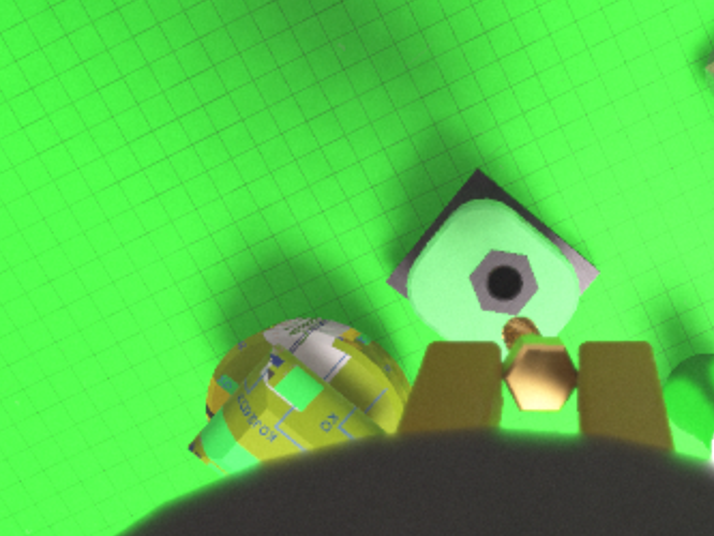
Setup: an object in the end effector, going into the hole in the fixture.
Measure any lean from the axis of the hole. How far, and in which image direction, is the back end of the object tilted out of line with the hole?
5° to the right
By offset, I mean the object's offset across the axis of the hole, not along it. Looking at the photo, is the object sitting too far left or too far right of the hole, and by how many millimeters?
Too far right, 3 mm
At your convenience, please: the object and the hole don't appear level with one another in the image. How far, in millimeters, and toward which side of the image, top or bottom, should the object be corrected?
Toward the top, 5 mm
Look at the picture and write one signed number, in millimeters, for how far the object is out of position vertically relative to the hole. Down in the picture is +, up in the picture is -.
+5 mm
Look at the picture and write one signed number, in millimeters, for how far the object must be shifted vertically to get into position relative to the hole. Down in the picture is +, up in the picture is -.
-5 mm
